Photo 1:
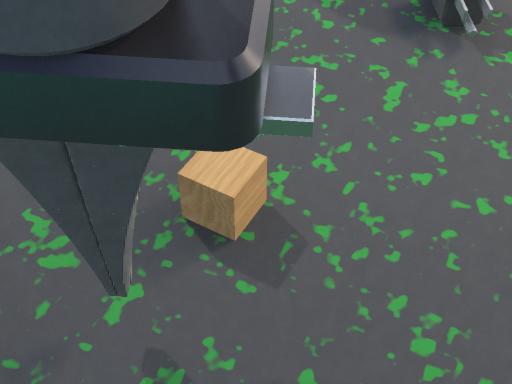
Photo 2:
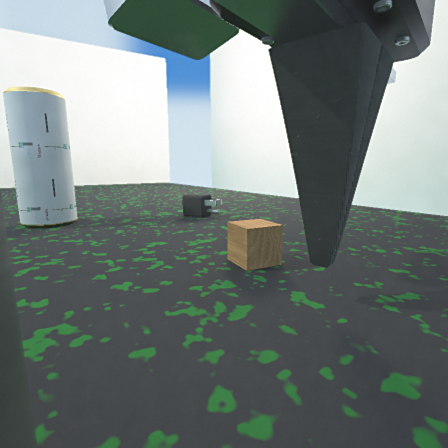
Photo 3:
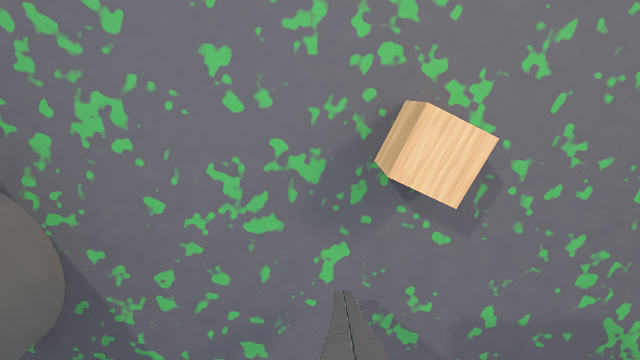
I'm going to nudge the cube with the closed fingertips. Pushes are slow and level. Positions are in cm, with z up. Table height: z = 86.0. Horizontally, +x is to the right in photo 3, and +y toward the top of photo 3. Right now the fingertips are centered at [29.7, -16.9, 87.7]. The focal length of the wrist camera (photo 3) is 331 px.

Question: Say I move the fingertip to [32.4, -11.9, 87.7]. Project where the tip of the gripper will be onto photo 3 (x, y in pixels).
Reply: [424, 167]

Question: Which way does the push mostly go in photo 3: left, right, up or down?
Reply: up

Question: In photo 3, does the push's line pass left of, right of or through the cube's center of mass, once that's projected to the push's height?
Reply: Through it

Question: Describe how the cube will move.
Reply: It slides along with almost no turn.
